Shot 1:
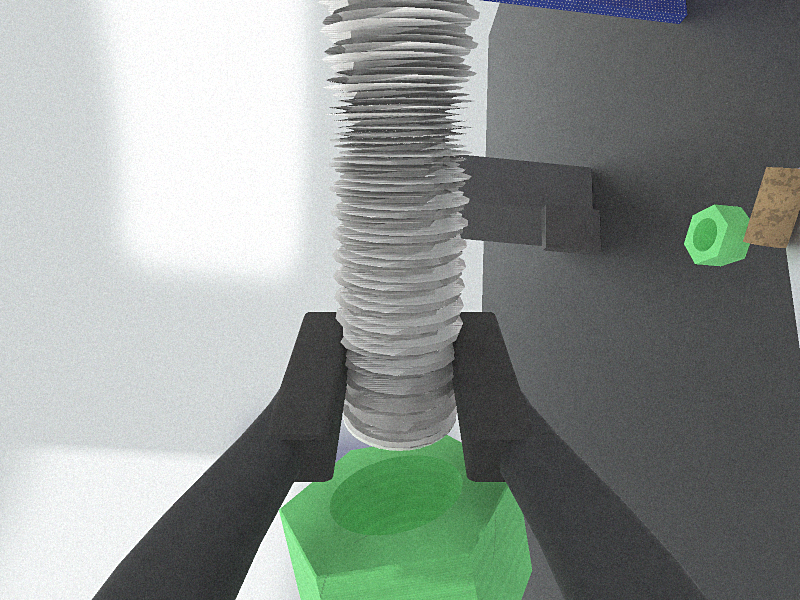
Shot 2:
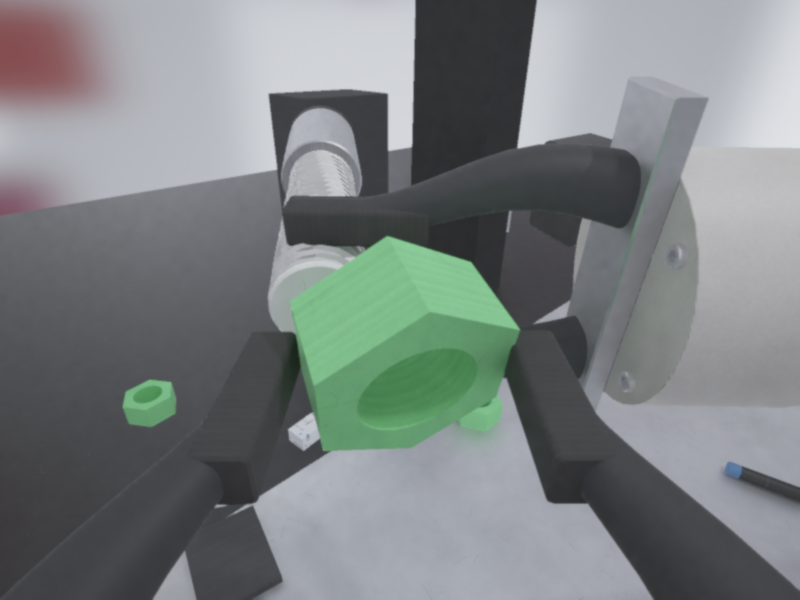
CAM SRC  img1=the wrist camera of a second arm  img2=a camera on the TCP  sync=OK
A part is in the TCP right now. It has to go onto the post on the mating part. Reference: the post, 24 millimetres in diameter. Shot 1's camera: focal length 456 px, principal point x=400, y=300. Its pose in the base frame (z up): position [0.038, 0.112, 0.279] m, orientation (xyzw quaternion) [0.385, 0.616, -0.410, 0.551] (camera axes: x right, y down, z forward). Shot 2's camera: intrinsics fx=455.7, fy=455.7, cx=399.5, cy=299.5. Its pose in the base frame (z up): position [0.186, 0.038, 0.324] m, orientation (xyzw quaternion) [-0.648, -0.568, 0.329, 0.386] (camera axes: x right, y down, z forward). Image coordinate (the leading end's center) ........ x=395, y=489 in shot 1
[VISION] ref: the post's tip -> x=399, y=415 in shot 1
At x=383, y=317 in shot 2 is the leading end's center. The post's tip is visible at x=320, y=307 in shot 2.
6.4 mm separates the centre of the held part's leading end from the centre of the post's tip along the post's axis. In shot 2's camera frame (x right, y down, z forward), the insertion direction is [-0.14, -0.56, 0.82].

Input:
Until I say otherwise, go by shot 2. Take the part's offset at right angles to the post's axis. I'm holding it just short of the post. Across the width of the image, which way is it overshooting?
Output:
To the right.
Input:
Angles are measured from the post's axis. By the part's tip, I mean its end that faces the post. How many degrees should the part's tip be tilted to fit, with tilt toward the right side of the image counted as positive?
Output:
13°
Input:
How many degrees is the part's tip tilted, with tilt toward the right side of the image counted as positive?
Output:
-13°
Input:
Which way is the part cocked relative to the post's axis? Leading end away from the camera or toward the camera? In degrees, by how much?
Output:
11° toward
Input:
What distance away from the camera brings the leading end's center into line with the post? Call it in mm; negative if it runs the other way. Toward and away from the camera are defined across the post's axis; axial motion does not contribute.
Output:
0.5
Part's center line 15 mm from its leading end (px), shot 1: x=410, y=562
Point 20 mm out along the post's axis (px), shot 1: x=399, y=490
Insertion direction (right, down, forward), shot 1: [0.00, -0.93, -0.37]
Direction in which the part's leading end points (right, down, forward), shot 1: [-0.18, -0.97, -0.14]
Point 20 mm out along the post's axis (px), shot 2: x=319, y=367
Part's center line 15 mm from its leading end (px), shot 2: x=408, y=370
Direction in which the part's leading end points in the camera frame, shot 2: [-0.35, -0.67, 0.65]
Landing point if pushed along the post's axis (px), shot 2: x=380, y=300
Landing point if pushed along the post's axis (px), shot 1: x=395, y=462
